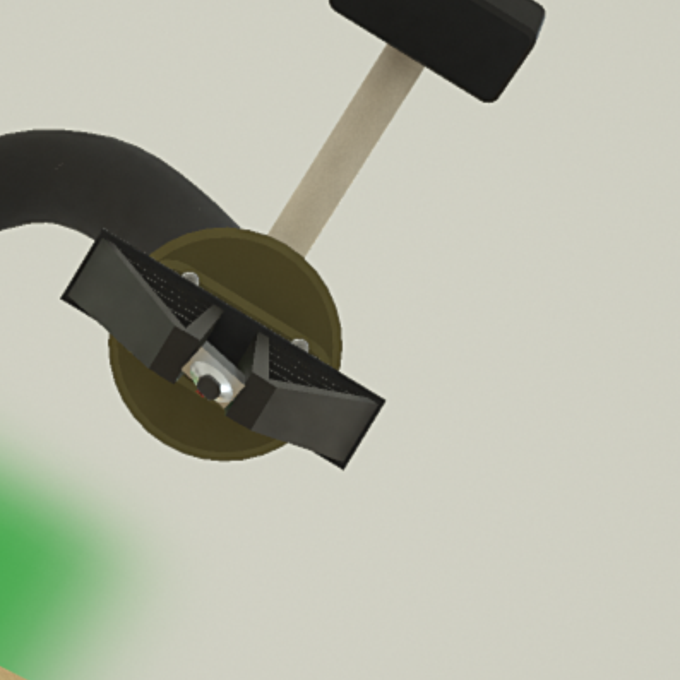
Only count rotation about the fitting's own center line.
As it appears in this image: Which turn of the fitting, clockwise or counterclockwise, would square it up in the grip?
counterclockwise

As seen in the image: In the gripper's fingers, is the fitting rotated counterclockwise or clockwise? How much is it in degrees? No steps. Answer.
clockwise, 11 degrees
